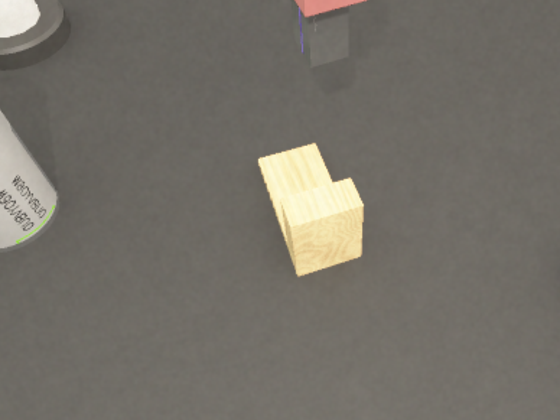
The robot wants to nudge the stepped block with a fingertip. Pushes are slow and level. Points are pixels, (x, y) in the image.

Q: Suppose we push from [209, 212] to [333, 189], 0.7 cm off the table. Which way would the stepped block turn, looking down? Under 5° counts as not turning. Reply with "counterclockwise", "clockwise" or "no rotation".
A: clockwise
